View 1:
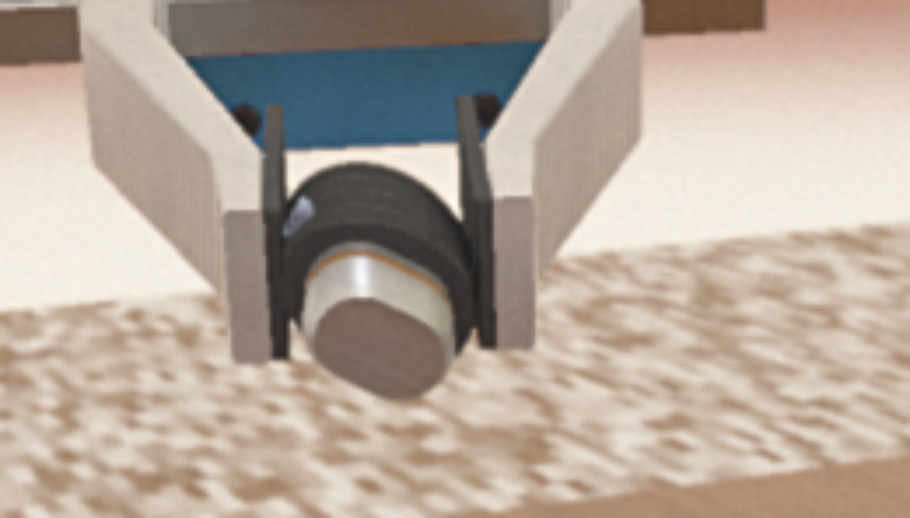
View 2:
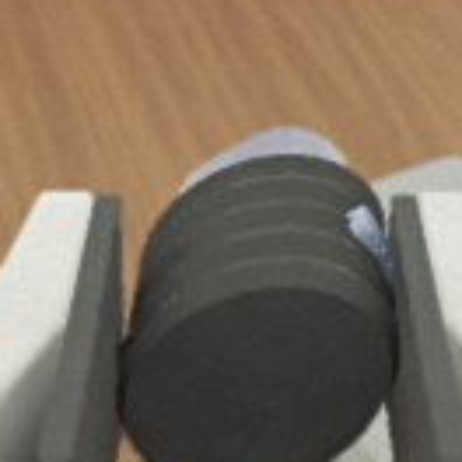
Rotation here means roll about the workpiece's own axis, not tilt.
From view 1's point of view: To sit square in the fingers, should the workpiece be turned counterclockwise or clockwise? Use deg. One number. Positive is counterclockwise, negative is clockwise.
30.8
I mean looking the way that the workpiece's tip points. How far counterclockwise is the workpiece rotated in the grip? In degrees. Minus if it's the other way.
30.8
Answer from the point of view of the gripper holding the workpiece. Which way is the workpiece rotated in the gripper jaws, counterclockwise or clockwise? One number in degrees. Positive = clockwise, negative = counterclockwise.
-30.8
